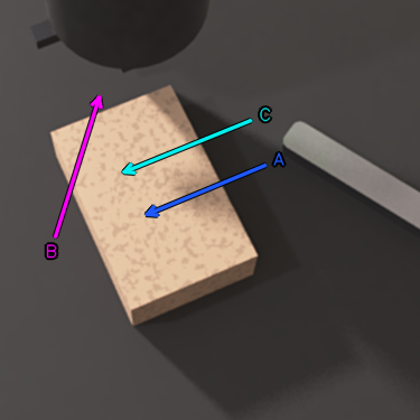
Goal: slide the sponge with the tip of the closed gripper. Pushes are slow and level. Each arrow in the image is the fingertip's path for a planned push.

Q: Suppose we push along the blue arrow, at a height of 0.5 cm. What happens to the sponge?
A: It slides along with almost no turn.
